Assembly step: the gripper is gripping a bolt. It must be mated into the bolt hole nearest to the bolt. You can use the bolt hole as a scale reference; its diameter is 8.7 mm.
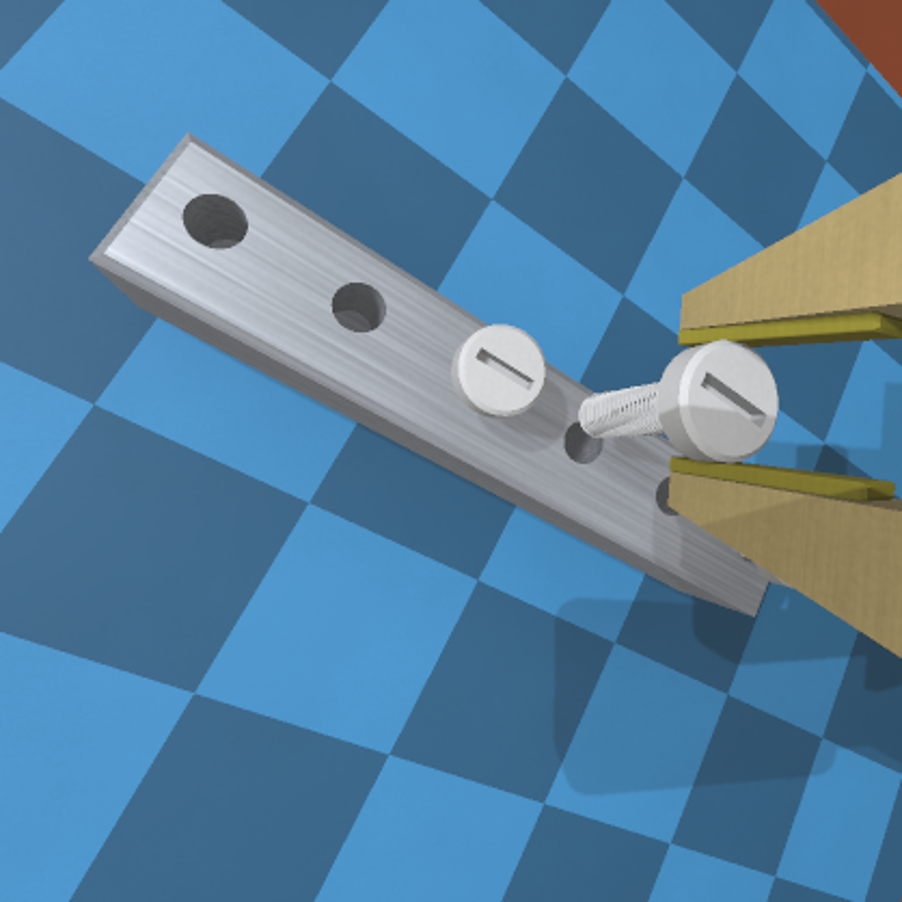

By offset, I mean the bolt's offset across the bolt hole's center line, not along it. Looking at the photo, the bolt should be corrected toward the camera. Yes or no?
No

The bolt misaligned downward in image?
No

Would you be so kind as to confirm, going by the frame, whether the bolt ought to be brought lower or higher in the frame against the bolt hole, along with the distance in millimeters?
Lower, 4.7 mm
